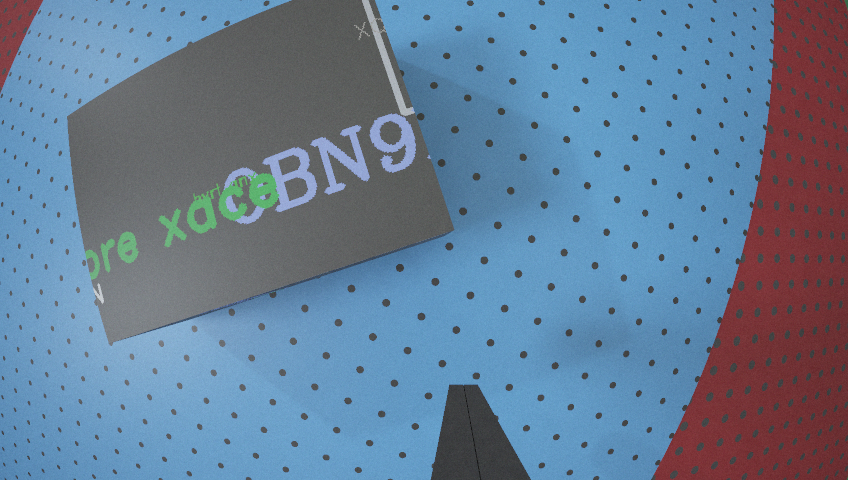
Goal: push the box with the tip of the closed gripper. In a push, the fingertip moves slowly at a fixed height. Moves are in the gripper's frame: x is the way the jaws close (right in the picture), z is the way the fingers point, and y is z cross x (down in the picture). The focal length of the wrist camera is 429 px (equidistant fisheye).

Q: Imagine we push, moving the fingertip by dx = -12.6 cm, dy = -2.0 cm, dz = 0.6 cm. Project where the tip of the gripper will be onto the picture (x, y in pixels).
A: [60, 297]

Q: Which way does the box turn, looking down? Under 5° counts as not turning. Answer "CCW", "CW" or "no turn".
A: CW

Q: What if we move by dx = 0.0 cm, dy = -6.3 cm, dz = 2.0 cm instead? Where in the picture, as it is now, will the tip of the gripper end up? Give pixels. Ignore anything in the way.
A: [464, 137]

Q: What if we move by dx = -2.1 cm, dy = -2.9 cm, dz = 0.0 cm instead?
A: [372, 296]
